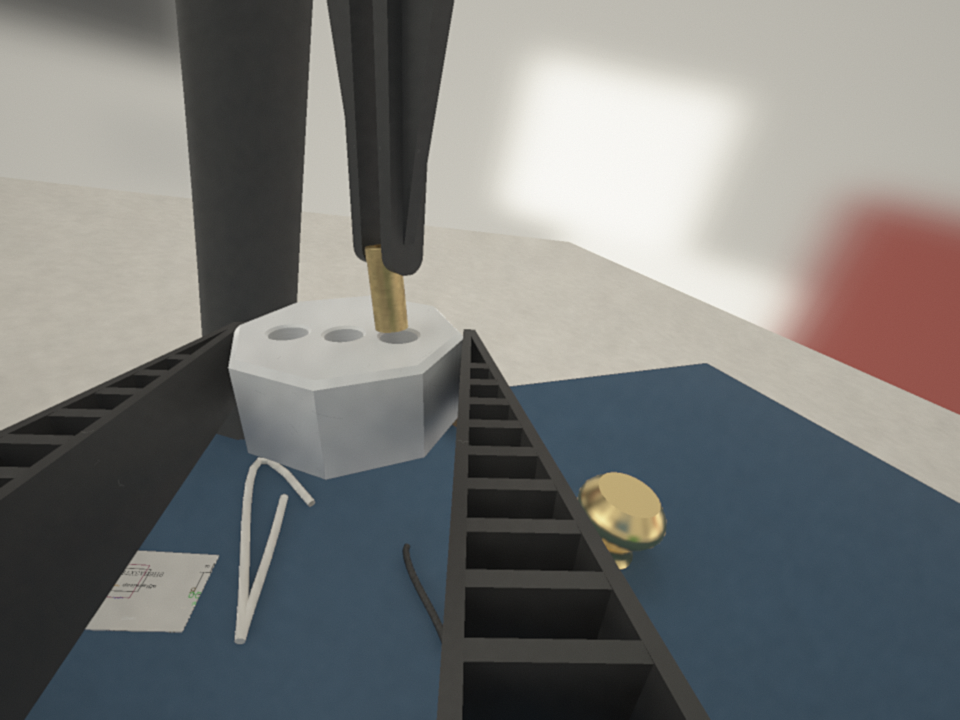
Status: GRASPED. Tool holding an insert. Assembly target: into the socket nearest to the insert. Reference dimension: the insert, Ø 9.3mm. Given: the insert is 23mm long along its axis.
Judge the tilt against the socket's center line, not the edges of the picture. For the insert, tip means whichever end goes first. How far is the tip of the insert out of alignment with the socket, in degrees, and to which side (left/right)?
3 degrees, right

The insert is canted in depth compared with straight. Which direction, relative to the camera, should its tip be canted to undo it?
Away from the camera

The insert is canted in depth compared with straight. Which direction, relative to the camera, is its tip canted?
Toward the camera

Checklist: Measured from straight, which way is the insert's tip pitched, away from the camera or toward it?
The tip is pitched 5° toward the camera.

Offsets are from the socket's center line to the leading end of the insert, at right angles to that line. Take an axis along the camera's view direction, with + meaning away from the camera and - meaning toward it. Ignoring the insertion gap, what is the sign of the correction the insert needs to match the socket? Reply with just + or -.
+

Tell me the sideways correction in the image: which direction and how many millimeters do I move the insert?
Right, 2 mm
